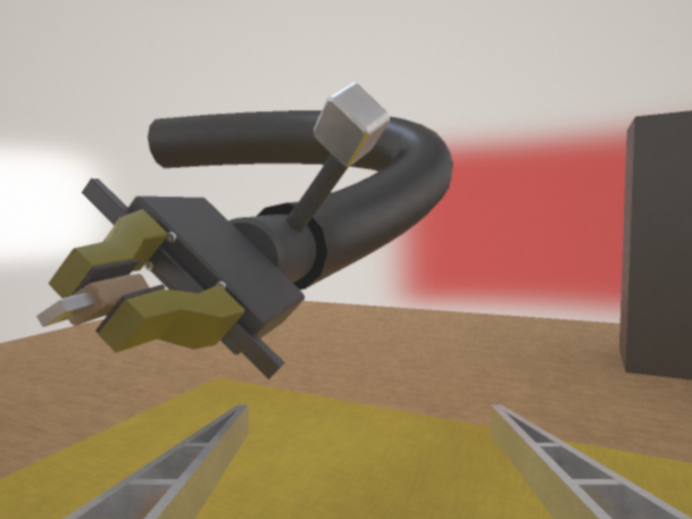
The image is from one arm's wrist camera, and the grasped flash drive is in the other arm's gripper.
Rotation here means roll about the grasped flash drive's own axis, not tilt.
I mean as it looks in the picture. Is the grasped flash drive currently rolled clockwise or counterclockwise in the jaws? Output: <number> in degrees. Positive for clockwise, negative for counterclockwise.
17.1
